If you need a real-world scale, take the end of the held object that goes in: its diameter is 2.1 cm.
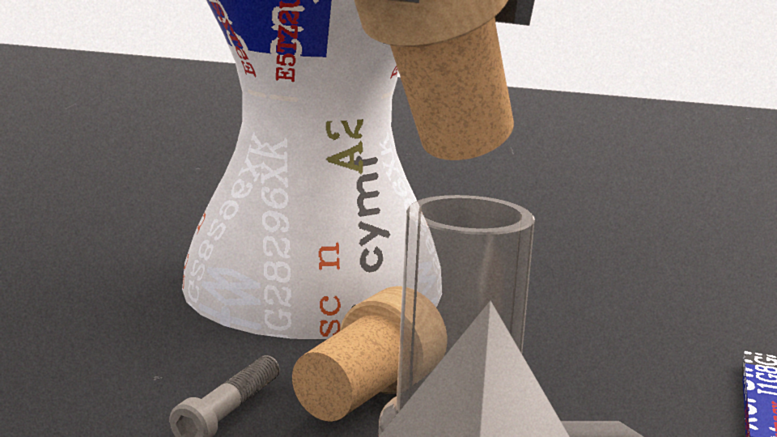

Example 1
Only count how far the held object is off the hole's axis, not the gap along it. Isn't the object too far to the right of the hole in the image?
No

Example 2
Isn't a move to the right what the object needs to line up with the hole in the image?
Yes

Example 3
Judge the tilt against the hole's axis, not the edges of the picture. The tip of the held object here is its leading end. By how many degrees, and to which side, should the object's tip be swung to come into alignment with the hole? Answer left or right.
14.7 degrees, left

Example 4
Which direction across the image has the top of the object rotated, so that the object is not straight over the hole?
Left

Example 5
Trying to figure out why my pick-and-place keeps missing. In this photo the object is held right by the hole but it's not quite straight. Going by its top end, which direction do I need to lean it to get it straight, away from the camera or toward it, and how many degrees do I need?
Away from the camera, 24.0°

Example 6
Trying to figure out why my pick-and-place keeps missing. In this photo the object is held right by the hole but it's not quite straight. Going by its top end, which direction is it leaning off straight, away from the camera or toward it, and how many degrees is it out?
Toward the camera, 24.0°

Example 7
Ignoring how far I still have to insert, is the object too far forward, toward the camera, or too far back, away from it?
It's too far back.

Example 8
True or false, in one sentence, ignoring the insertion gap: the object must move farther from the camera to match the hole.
False, it must not move farther from the camera.

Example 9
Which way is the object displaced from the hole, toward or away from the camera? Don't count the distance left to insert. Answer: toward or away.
away
